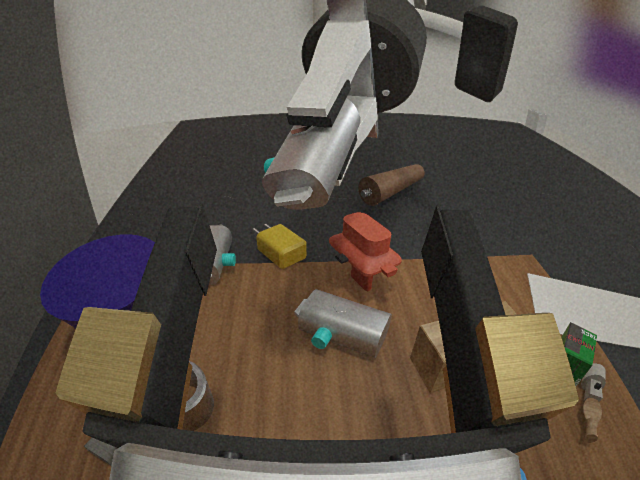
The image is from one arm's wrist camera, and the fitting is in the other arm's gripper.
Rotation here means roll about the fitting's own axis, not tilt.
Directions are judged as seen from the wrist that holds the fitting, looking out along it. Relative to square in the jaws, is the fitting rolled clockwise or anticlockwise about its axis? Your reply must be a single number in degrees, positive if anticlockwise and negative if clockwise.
-21
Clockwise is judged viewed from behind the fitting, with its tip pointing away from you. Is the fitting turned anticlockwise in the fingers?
no
